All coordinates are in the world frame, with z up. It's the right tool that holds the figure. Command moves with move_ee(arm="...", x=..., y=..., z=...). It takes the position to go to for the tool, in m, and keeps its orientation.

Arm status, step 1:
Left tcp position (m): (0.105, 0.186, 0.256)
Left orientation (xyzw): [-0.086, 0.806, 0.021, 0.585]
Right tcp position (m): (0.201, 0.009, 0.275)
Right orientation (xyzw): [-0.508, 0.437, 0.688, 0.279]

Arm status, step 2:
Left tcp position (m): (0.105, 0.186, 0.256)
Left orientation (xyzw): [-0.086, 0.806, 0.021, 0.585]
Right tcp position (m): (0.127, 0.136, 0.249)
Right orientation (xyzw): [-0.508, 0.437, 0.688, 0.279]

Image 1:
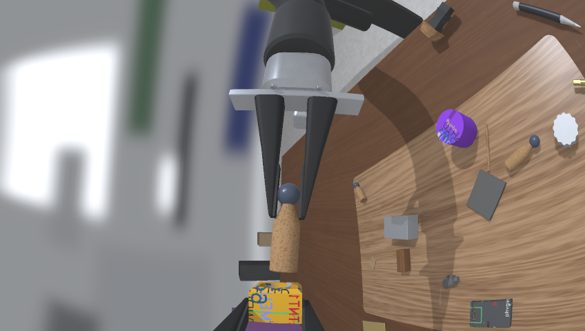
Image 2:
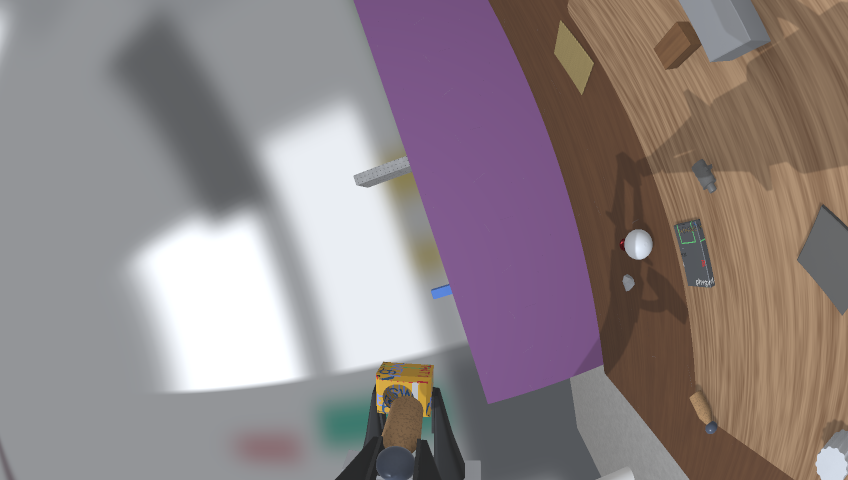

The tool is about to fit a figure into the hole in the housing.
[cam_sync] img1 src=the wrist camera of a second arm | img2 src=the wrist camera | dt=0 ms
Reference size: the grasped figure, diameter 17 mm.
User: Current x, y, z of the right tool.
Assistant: (0.127, 0.136, 0.249)
